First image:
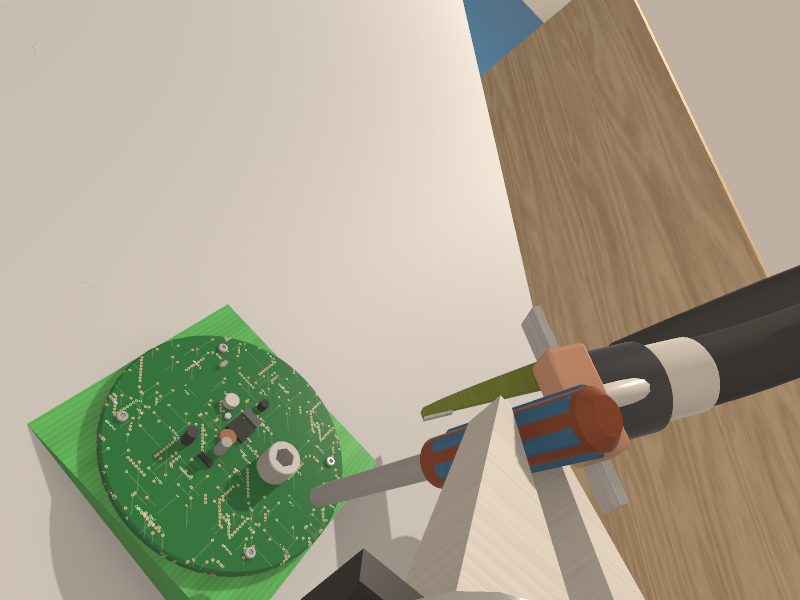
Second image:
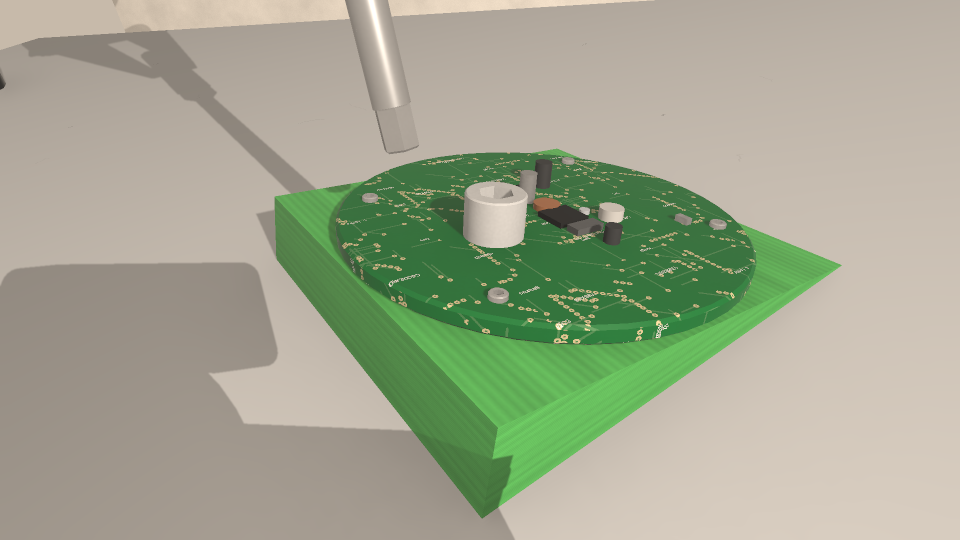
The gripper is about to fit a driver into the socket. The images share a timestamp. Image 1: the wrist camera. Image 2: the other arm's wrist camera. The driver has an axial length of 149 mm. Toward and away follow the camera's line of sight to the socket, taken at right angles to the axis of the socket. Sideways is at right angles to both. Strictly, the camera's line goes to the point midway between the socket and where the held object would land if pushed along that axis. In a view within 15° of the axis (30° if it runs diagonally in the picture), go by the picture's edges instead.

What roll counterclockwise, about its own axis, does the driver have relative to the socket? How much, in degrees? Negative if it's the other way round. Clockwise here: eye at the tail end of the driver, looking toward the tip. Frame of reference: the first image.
12
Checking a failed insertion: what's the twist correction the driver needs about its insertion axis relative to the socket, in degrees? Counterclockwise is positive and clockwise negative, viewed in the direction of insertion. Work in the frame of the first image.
-12°
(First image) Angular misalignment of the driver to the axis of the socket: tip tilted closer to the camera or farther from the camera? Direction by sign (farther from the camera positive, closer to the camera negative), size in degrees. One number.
11
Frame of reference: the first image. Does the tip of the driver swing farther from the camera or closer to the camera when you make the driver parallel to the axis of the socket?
closer
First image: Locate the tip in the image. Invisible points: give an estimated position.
(317, 496)
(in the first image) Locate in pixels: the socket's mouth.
(284, 457)
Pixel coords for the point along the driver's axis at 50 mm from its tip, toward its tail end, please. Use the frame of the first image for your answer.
(382, 478)
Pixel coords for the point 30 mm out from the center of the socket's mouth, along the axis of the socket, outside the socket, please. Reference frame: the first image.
(318, 427)
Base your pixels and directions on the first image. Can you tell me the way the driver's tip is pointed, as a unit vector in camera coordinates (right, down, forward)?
[-0.56, 0.36, 0.74]
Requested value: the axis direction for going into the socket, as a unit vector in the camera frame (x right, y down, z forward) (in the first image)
[-0.58, 0.56, 0.59]
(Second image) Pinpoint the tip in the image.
(402, 149)
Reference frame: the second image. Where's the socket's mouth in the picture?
(496, 192)
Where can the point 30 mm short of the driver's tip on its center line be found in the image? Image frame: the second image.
(368, 9)
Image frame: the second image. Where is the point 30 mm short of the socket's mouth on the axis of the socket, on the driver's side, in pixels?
(505, 65)
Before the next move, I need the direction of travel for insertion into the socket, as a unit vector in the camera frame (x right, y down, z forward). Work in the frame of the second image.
[-0.05, 0.88, 0.48]
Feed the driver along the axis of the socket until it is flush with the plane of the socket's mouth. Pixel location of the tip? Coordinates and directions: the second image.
(402, 193)
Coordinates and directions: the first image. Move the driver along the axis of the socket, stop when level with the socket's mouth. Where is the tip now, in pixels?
(305, 506)
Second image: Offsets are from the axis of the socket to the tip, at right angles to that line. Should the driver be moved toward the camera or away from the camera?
away from the camera
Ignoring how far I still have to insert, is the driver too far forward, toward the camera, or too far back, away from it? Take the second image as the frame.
It's too far forward.
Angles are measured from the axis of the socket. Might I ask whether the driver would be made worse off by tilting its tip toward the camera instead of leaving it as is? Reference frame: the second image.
Yes
